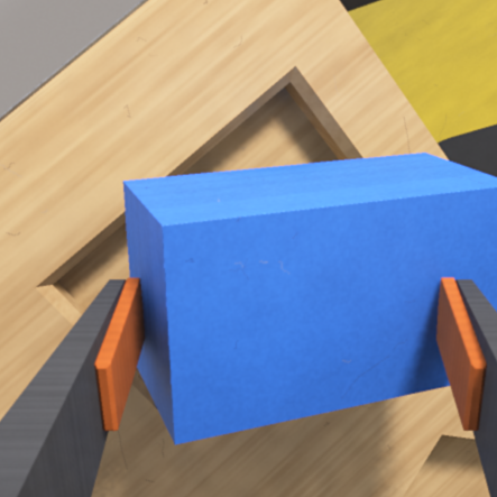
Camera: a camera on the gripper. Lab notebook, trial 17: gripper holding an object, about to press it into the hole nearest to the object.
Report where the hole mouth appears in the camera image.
(233, 250)

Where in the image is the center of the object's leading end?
(285, 255)

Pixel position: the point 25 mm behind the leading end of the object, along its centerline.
(350, 307)

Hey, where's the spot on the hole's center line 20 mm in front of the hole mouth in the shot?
(264, 279)

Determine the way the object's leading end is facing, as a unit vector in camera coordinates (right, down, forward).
[-0.37, -0.27, 0.89]

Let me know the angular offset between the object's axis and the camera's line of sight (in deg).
28°

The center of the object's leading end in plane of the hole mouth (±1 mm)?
No

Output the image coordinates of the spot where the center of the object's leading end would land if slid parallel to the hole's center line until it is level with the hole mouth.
(267, 241)

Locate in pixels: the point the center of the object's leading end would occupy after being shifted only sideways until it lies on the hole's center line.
(249, 265)

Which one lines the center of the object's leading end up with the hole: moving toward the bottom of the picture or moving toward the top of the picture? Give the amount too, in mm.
Down, 1 mm

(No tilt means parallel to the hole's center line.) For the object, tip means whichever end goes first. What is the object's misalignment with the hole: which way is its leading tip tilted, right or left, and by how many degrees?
Left, 4 degrees

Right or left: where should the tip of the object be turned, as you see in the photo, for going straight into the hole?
right

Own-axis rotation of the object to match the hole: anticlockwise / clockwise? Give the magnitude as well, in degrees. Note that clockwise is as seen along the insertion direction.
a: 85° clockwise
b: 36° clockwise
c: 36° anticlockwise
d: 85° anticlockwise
c

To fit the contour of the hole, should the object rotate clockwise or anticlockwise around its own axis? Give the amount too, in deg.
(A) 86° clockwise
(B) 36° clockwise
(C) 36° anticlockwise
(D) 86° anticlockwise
C

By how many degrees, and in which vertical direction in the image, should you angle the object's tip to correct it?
4° down
